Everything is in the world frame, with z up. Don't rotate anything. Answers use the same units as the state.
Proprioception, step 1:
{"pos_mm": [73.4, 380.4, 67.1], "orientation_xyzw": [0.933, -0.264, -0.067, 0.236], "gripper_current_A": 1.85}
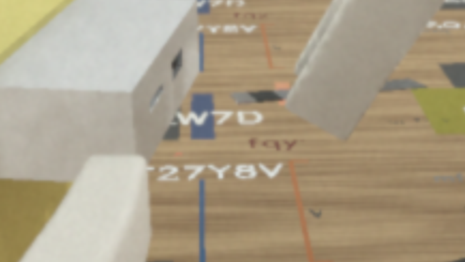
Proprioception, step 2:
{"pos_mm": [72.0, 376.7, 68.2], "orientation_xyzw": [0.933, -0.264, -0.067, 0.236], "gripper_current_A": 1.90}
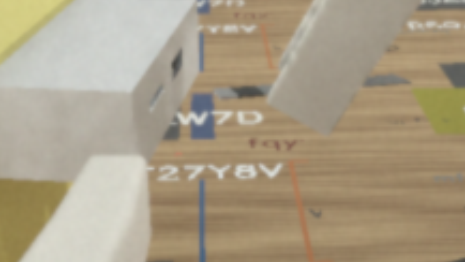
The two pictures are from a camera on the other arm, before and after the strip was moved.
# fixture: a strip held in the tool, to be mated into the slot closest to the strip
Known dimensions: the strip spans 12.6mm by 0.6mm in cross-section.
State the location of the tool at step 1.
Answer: [73.4, 380.4, 67.1]
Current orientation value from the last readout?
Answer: [0.933, -0.264, -0.067, 0.236]
